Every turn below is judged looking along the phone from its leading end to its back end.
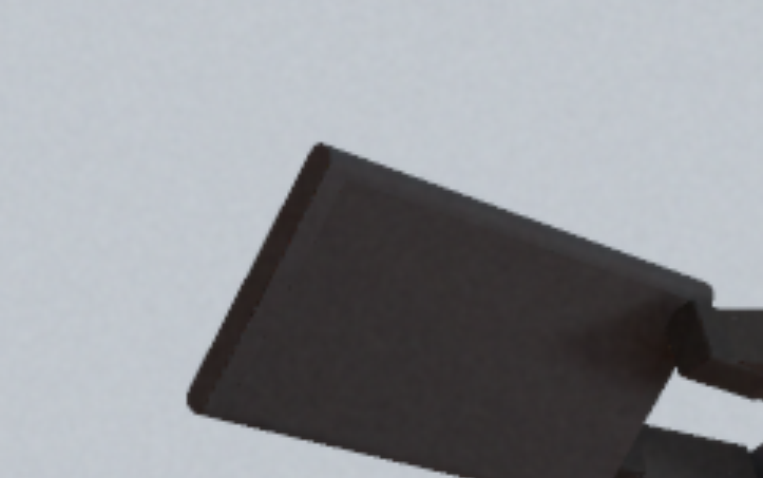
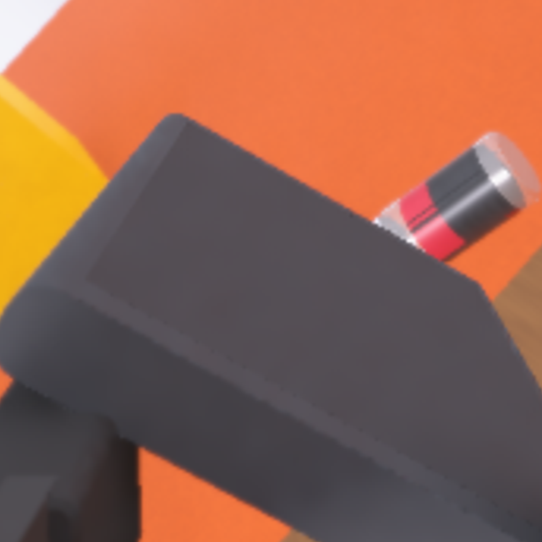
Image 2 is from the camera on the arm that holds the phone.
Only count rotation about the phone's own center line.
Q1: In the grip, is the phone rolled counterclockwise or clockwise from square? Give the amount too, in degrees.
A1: counterclockwise, 30 degrees
